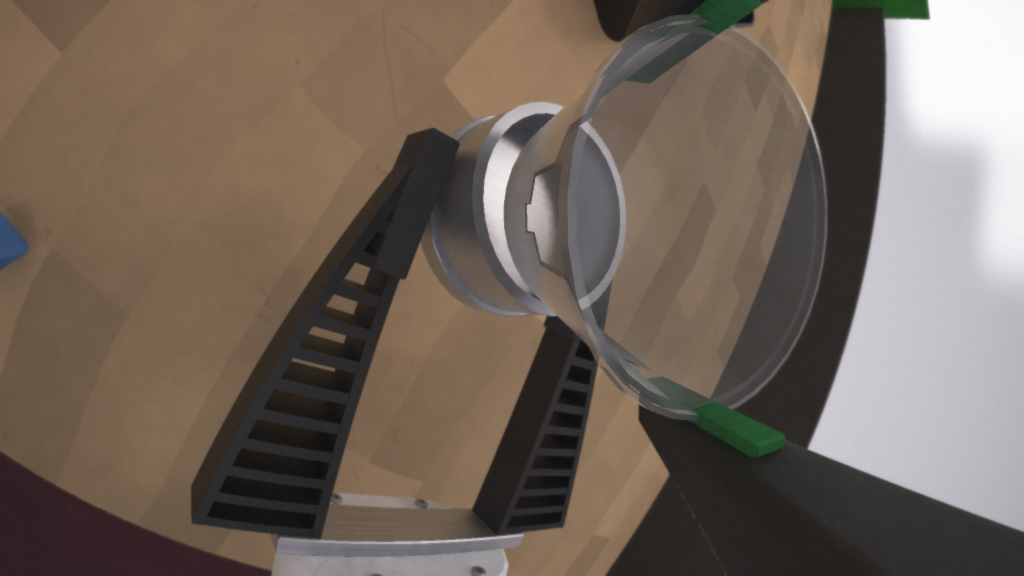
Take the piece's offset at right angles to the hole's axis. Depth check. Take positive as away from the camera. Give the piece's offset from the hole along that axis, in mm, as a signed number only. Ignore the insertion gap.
-4
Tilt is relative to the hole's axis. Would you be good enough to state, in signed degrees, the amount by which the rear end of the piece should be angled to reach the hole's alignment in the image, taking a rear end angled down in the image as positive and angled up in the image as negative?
-4°
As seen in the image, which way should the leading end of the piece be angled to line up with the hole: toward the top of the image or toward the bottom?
bottom
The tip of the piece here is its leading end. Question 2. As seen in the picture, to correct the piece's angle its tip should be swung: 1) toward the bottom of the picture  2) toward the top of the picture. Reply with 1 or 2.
1
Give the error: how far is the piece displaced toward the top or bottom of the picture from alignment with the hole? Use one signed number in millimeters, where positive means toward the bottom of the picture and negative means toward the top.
+3 mm
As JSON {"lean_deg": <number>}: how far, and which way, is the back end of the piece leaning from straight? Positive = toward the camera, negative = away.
{"lean_deg": 16}
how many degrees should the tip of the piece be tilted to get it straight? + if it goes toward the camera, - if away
+16°
